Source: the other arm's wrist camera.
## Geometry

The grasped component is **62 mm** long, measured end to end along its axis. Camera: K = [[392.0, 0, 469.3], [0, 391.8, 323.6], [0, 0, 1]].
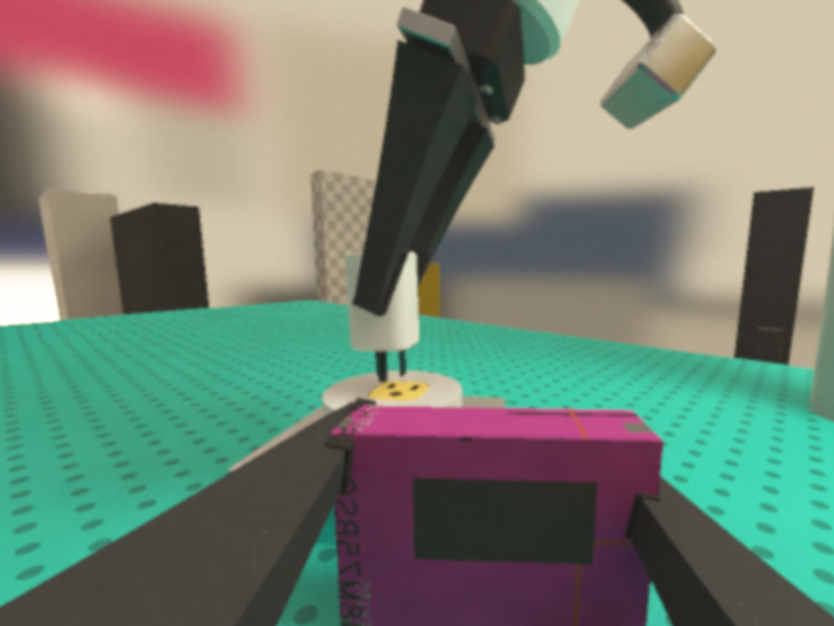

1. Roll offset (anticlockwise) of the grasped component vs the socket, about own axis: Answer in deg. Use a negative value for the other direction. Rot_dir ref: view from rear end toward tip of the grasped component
0
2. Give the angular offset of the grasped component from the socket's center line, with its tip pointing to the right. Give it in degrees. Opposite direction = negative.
1
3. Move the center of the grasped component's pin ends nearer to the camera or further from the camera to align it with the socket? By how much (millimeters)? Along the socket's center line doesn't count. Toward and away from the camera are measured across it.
Unclear from this view: somewhere between 6 mm nearer and 6 mm further. A closer look or another angle would help.
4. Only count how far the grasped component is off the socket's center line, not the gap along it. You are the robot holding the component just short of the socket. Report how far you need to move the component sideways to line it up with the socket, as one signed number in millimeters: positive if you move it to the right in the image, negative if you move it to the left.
+6 mm
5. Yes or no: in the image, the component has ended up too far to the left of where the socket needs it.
Yes
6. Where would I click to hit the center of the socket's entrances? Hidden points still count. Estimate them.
(399, 390)
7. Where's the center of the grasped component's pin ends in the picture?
(387, 377)
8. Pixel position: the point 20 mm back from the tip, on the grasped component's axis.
(385, 339)
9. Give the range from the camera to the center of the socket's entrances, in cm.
20.8 cm
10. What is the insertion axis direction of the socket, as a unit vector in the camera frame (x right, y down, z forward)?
[-0.01, 0.99, 0.16]
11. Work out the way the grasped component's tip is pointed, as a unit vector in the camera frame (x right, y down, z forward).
[0.02, 0.99, 0.15]
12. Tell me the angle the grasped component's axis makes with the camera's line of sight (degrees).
74 degrees
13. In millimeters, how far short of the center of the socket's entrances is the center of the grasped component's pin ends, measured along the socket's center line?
7 mm
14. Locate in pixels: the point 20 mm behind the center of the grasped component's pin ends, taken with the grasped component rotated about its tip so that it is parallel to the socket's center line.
(386, 339)
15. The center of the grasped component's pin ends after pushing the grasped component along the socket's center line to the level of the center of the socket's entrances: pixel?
(388, 391)
